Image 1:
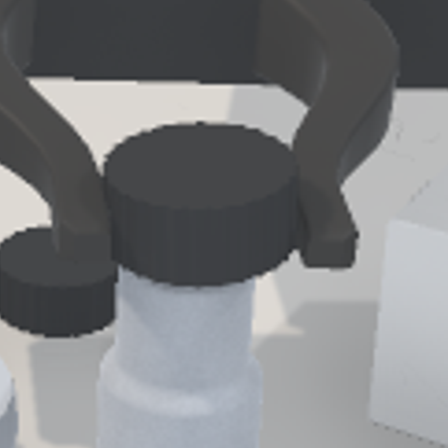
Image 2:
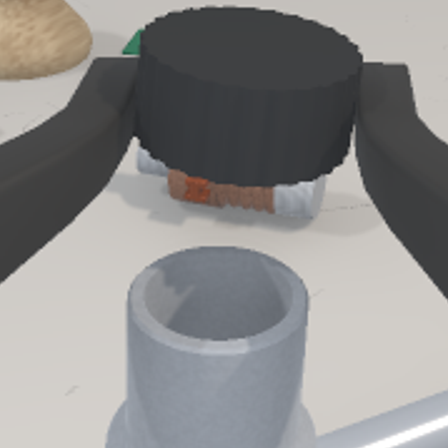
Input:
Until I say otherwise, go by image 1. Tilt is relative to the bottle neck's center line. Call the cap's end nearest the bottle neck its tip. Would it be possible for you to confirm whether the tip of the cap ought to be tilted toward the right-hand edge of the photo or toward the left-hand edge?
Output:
It ought to be tilted toward the left-hand edge.
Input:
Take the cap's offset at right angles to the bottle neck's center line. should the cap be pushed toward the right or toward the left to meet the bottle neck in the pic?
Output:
toward the left
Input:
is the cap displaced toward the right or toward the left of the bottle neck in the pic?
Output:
toward the right
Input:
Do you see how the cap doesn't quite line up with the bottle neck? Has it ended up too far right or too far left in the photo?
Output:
It's ended up too far right.
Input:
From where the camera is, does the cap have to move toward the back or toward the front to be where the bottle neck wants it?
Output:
back
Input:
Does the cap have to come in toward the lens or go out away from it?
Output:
out
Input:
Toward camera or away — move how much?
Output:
17.2 mm away from the camera.
